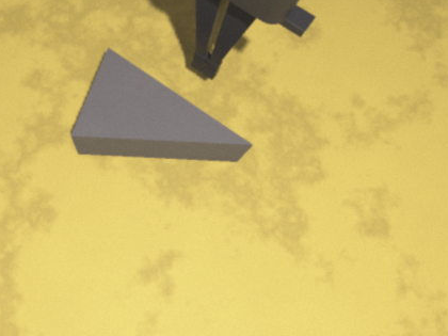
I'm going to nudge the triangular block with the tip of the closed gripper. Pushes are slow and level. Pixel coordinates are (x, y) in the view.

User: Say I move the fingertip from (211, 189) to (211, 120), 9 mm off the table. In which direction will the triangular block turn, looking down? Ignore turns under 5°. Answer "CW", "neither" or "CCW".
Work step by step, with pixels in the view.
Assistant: In the view, it goes mostly up.
The center of mass is at (142, 119). Projected to the push's height, it's at (141, 125).
The push's line passes right of the center of mass.
Pushing up, right of the center of mass, turns it counterclockwise.
Answer: CCW
